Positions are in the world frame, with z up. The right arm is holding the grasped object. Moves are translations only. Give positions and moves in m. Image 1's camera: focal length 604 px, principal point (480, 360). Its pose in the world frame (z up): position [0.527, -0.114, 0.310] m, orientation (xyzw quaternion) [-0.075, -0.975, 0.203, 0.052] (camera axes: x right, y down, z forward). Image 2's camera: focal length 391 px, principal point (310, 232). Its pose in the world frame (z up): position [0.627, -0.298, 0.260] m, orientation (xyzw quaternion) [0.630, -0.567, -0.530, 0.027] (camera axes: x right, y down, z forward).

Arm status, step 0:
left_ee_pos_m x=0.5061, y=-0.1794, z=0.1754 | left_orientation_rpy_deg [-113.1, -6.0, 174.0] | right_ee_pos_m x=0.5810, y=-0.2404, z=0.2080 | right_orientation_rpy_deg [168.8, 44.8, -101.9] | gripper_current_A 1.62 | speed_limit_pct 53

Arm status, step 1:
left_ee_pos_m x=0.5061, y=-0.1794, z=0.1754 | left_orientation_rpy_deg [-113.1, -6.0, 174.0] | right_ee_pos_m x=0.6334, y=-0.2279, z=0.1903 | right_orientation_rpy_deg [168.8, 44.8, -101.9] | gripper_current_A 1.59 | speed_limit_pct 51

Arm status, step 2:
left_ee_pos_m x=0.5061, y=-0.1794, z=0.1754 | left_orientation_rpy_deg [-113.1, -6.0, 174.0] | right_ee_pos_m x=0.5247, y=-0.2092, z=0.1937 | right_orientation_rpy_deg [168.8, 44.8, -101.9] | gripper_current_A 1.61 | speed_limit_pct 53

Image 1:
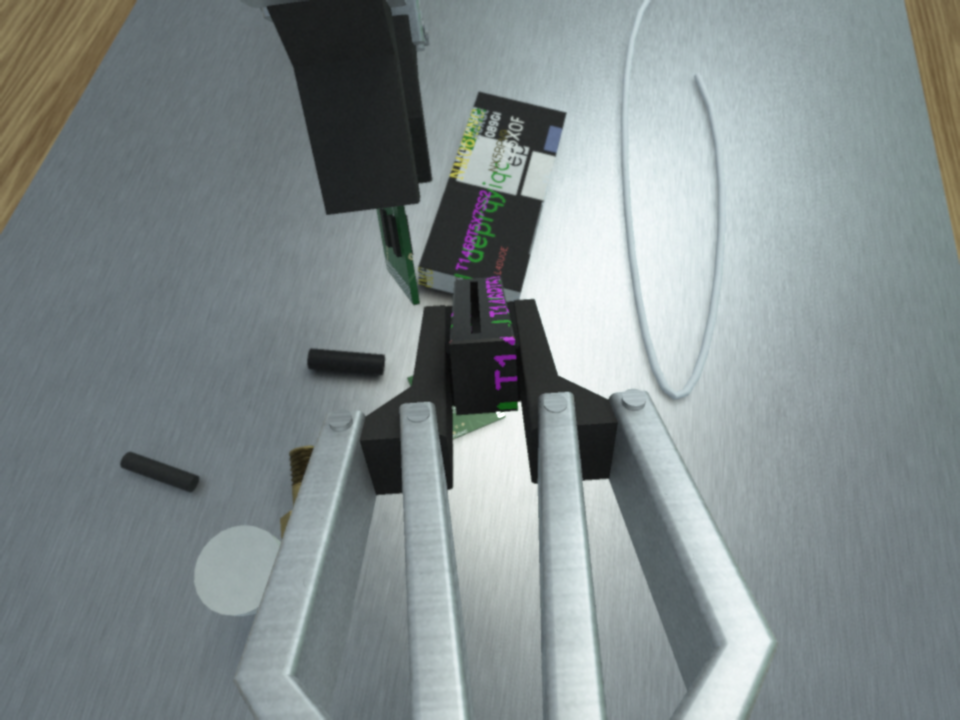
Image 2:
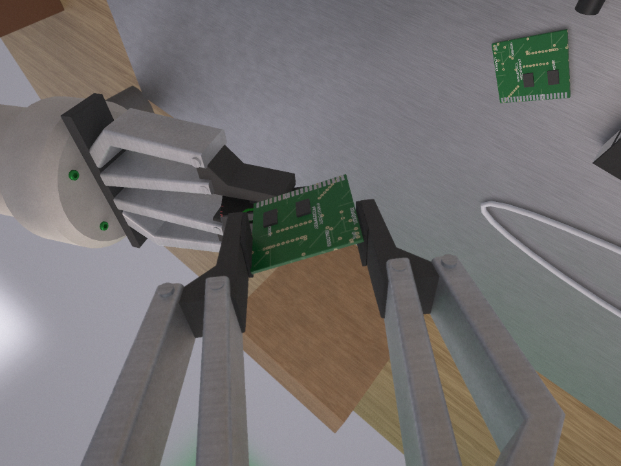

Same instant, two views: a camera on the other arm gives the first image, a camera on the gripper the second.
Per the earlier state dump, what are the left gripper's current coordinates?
x=0.5061, y=-0.1794, z=0.1754
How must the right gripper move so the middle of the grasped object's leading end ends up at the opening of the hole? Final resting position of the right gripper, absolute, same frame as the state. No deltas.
x=0.5087, y=-0.1970, z=0.2022
